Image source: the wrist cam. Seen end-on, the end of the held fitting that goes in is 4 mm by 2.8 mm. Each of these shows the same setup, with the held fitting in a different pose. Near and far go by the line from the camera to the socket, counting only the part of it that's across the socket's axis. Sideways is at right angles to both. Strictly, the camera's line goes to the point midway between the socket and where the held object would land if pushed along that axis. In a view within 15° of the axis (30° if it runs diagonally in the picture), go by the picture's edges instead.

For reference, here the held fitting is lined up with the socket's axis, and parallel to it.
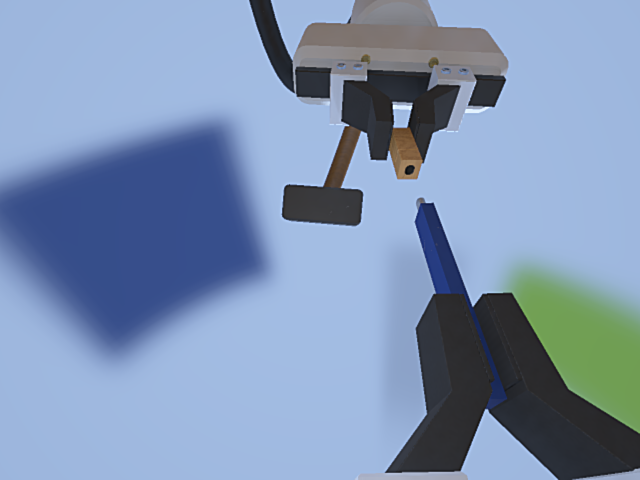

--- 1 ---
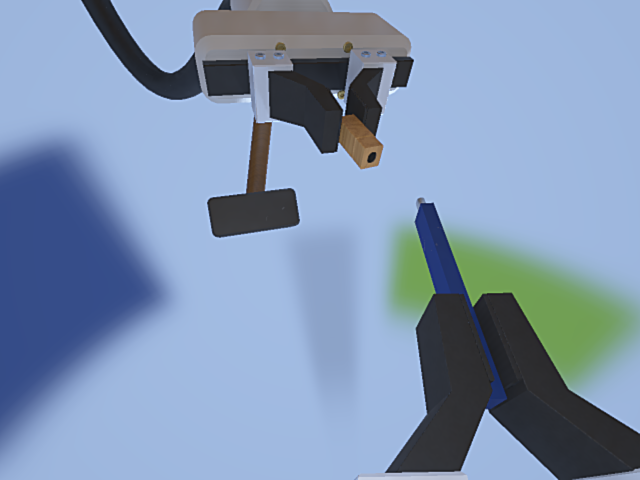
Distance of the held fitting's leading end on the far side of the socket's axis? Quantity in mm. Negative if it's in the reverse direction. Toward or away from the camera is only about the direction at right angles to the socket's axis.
8.8
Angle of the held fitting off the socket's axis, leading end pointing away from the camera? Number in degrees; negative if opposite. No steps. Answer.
16
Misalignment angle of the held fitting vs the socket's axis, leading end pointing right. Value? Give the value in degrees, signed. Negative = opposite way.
16
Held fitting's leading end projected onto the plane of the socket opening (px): (386, 164)
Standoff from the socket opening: 22.6 mm

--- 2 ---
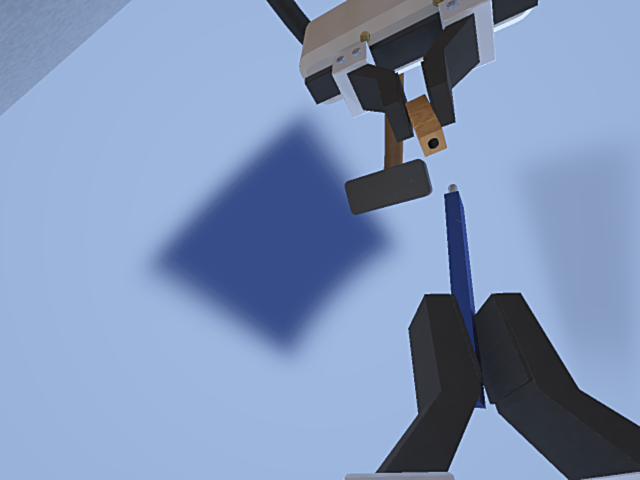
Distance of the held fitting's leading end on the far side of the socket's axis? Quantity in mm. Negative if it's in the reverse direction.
5.3
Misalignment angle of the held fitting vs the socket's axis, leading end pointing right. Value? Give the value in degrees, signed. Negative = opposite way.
13
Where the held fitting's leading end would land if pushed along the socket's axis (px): (437, 153)
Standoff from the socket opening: 18.3 mm

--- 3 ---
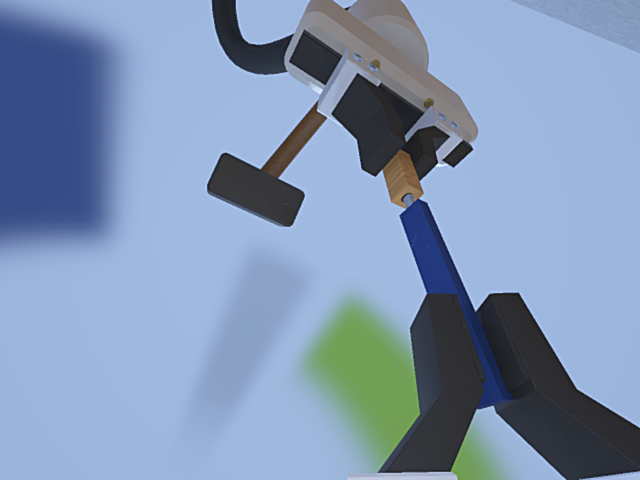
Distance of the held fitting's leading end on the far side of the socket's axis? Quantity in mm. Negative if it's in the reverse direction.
-3.9
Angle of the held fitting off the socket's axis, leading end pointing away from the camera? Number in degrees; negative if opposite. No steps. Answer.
-3
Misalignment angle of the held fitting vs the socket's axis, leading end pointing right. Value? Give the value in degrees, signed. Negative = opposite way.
-2
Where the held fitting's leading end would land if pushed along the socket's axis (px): (405, 190)
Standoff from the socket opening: 3.8 mm

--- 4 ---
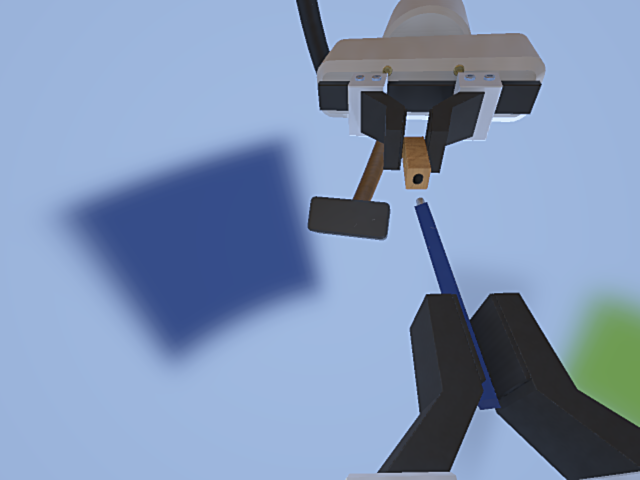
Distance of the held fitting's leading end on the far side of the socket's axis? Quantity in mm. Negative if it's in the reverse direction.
1.7
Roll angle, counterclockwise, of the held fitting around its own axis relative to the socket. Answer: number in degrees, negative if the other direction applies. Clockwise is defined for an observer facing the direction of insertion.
23
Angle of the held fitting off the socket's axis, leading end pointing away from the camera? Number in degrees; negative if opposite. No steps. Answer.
-5
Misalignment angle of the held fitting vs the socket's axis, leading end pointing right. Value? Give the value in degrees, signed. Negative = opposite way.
-7
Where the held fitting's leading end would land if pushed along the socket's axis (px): (417, 182)
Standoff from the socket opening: 10.9 mm

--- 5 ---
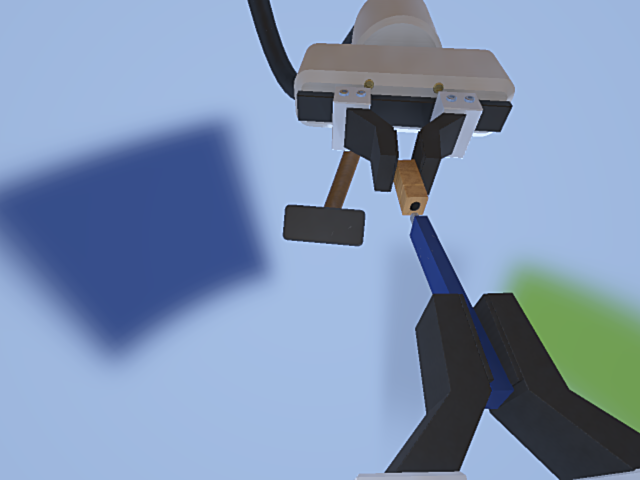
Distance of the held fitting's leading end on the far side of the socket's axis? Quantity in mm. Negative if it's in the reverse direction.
-0.8
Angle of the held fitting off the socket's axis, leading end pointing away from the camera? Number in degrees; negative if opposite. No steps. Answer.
8
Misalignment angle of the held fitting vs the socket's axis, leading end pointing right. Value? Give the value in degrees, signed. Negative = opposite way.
-4
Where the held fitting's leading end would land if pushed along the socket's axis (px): (410, 206)
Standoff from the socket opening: 5.4 mm

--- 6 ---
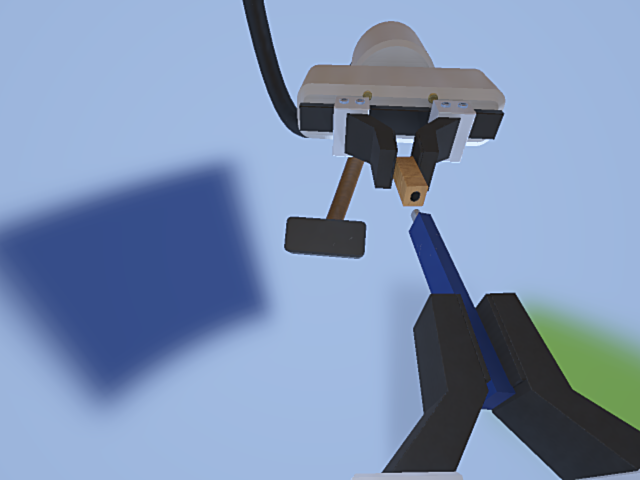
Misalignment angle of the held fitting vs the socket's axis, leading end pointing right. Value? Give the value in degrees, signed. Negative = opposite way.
-1
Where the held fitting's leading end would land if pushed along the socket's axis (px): (409, 197)
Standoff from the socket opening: 9.7 mm

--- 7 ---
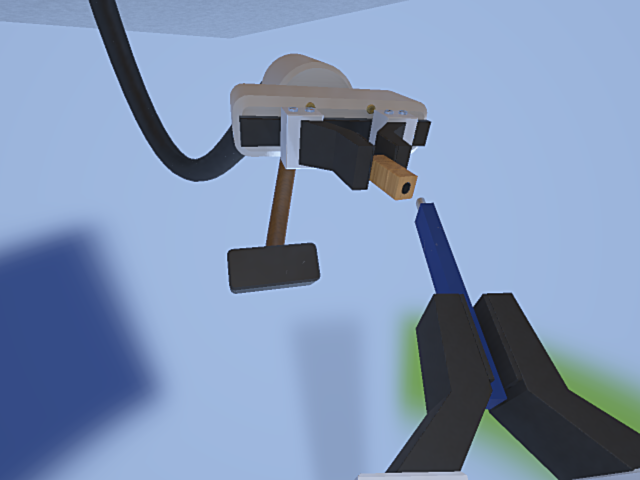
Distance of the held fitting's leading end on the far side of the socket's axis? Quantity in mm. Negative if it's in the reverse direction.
0.6
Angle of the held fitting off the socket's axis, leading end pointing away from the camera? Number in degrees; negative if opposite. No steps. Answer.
9
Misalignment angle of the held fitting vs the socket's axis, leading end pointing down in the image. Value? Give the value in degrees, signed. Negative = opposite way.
-24
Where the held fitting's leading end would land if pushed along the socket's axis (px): (405, 191)
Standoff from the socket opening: 8.7 mm
